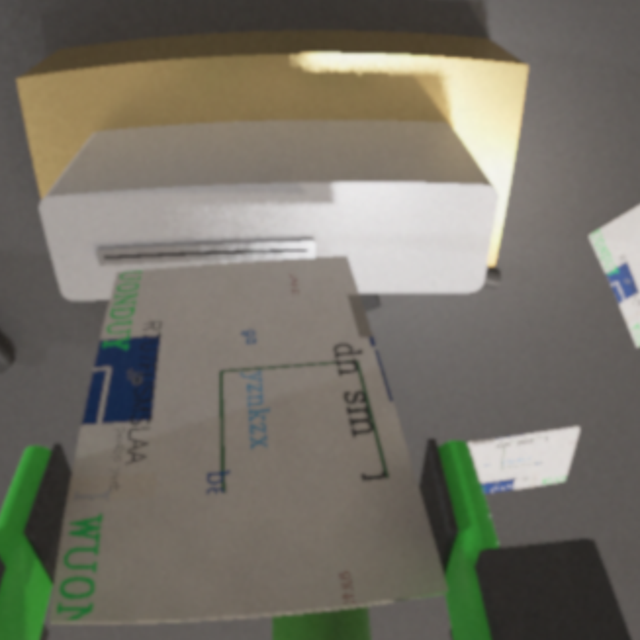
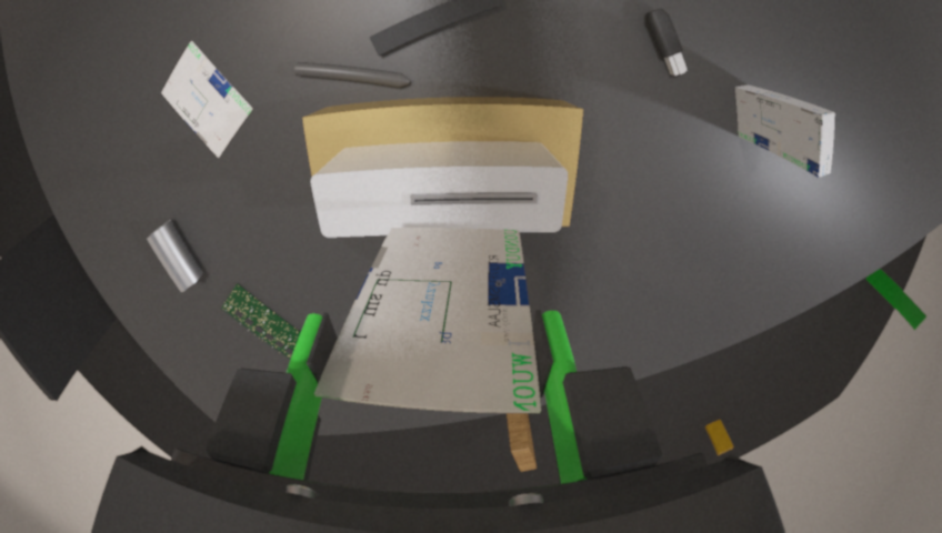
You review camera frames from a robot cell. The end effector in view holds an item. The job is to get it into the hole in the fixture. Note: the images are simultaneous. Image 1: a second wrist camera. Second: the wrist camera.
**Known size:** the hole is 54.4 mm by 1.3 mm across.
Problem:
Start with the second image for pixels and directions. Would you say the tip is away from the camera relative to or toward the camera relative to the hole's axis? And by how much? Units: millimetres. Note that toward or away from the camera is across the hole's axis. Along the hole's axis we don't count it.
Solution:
away, 6 mm
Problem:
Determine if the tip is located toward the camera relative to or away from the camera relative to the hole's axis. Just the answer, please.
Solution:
away
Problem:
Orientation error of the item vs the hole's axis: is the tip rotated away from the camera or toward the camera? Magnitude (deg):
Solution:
toward, 0.1 deg
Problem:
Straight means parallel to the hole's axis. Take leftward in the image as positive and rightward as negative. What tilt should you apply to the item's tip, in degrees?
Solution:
4.8°
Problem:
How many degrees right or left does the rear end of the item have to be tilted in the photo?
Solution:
4.8° right.
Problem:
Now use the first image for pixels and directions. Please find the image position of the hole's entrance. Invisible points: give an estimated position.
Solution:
(203, 253)
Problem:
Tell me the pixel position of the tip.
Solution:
(231, 263)
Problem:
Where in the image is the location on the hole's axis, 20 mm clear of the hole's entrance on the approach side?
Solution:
(193, 297)
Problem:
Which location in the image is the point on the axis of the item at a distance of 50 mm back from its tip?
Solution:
(236, 420)
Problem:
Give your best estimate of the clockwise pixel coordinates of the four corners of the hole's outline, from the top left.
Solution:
(107, 255), (303, 248), (303, 252), (107, 259)
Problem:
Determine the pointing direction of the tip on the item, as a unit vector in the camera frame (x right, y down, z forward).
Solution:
[-0.12, -0.65, 0.75]
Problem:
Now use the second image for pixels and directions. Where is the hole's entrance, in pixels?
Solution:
(474, 199)
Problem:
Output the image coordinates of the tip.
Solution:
(454, 228)
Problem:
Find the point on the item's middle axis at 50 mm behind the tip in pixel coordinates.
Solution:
(439, 306)
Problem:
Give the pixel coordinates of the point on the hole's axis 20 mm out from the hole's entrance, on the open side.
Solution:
(476, 218)
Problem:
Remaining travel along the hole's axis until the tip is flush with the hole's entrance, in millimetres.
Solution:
16 mm
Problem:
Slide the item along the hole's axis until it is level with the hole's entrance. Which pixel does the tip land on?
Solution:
(454, 212)
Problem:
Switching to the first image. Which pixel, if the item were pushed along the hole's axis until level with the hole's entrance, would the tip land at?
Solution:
(236, 229)
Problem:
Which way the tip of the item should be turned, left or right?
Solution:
It should be turned to the right.
